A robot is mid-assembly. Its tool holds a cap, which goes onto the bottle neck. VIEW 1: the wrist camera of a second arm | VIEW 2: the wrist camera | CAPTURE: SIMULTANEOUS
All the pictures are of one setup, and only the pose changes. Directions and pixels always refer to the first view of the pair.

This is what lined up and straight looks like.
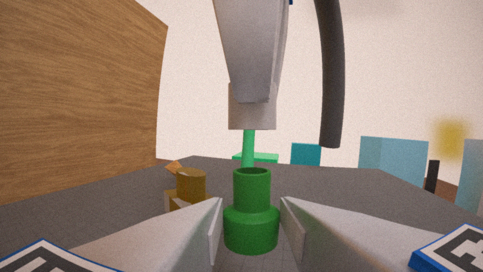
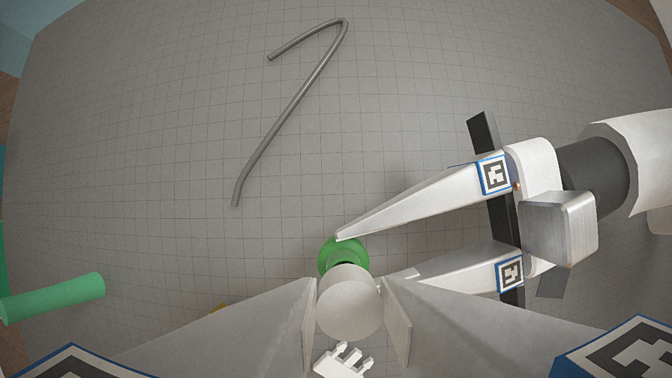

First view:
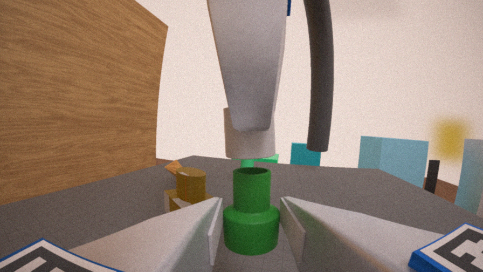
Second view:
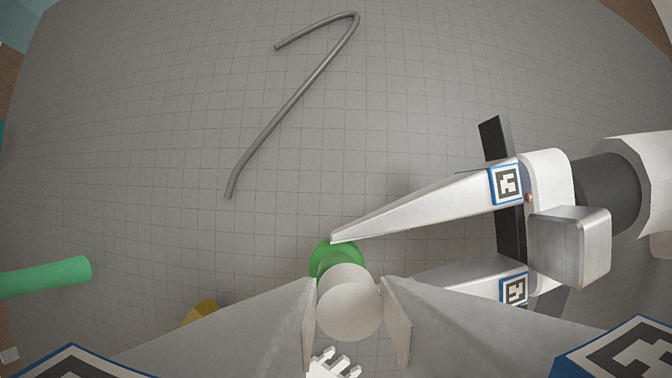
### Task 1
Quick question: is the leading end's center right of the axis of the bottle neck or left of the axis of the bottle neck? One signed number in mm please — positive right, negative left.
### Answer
-0.7
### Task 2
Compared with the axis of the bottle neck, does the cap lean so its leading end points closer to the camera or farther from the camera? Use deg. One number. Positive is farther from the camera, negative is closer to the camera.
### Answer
1.0
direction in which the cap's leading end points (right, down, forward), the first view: [0.05, 1.00, 0.06]

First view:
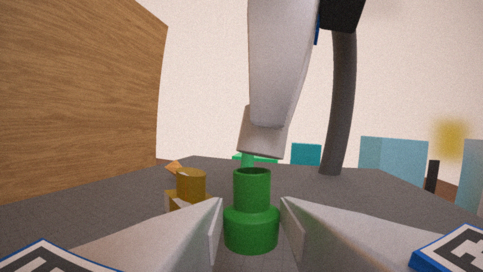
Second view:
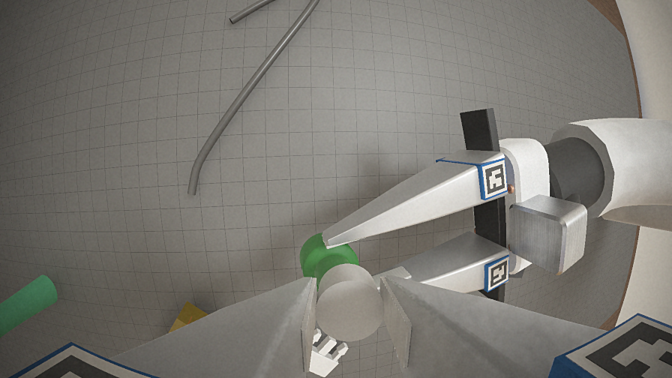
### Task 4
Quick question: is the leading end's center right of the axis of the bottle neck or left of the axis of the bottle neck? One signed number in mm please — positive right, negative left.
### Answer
3.4
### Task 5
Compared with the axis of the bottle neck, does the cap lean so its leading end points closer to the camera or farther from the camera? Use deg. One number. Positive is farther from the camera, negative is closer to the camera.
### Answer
-10.9
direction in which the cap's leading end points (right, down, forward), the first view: [-0.20, 0.97, -0.13]

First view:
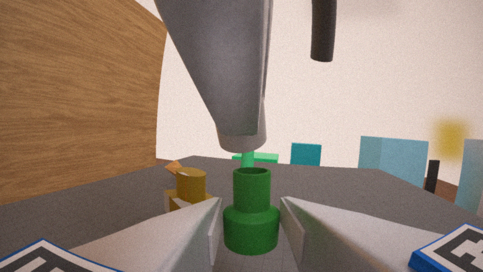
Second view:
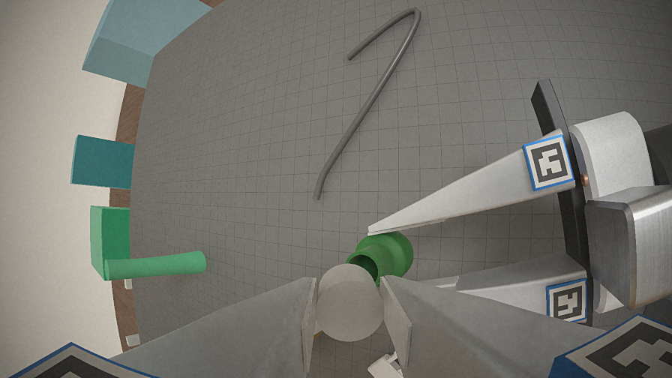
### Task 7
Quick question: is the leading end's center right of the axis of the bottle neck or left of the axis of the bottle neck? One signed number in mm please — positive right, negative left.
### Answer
-4.3
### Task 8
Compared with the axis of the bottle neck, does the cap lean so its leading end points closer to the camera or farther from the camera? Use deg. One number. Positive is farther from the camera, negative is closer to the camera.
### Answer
28.8
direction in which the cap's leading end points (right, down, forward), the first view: [0.12, 0.85, 0.51]

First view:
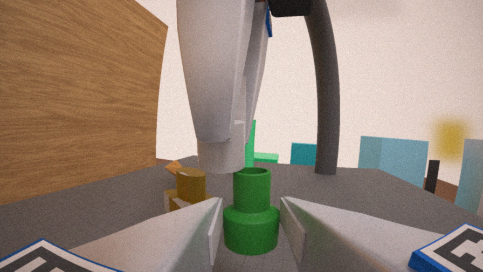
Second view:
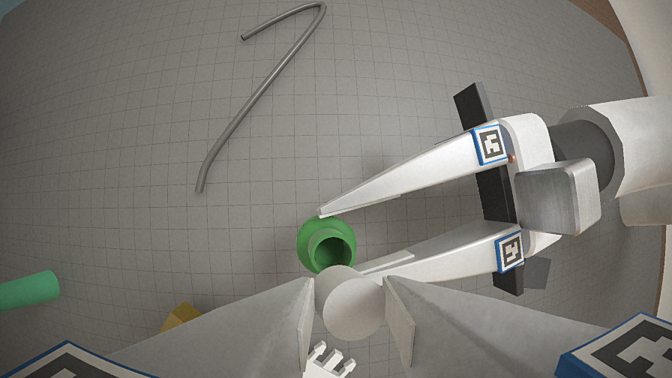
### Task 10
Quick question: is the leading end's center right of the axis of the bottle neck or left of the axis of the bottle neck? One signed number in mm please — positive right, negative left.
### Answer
-14.2
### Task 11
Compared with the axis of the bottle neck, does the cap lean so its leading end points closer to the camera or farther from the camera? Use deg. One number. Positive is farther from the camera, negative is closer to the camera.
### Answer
8.2
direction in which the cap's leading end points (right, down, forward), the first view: [0.01, 0.98, 0.18]
